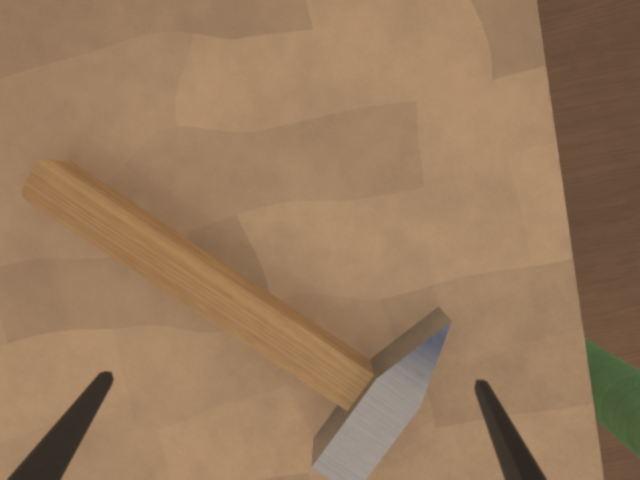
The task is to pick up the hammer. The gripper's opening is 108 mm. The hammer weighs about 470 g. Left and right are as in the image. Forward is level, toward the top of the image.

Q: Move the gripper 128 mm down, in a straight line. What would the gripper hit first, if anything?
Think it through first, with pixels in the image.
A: Path of the gripper's tip: (292, 379) to (310, 284)
Height above the table: 106 mm to -23 mm
After 87 mm, a finger hits the hammer at (198, 303).
Answer: The hammer
